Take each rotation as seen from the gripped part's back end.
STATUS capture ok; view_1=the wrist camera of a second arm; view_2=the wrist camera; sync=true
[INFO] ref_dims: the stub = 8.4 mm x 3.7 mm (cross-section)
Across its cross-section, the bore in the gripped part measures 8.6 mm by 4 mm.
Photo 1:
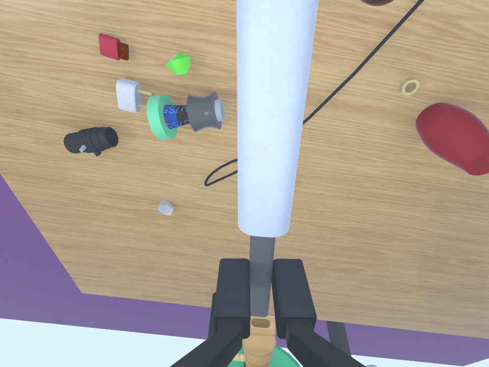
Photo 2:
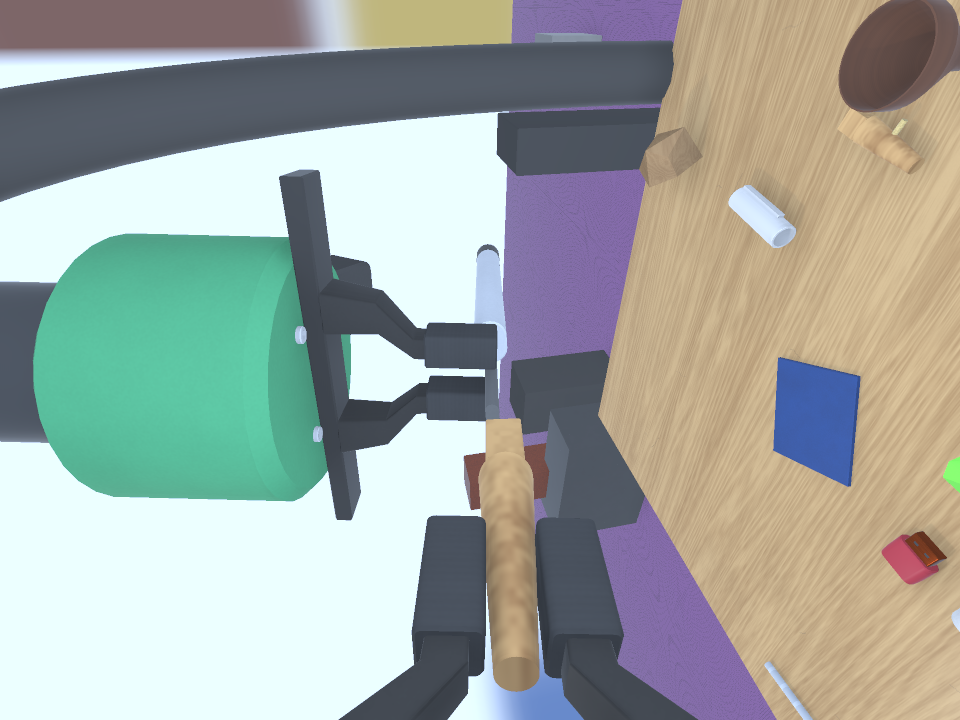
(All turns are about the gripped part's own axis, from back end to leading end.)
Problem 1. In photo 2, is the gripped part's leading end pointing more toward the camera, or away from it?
away

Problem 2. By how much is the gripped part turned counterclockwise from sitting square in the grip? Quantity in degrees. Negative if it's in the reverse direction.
4
